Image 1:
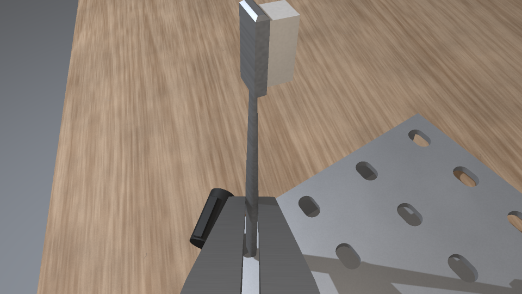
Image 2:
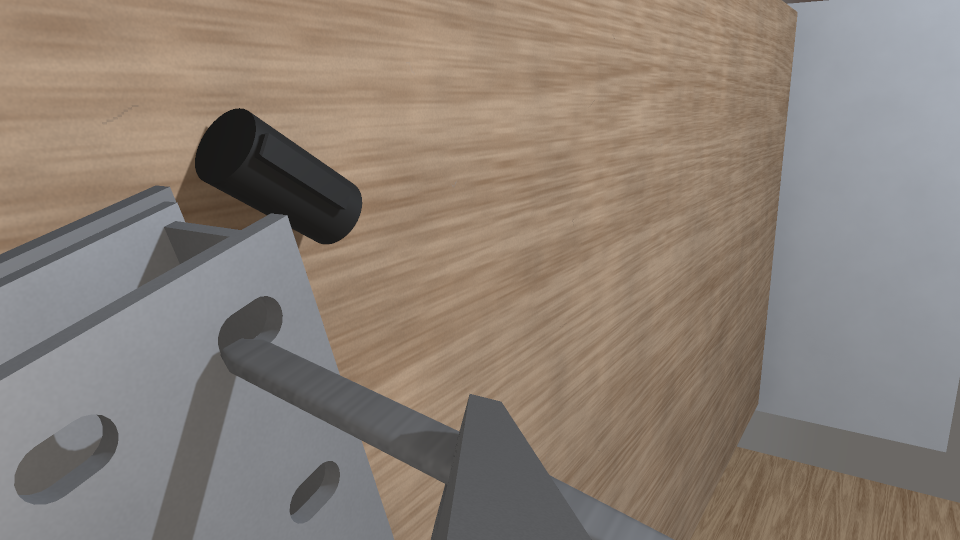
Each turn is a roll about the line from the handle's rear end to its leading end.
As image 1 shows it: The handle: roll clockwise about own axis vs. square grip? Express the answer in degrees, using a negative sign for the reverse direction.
-23
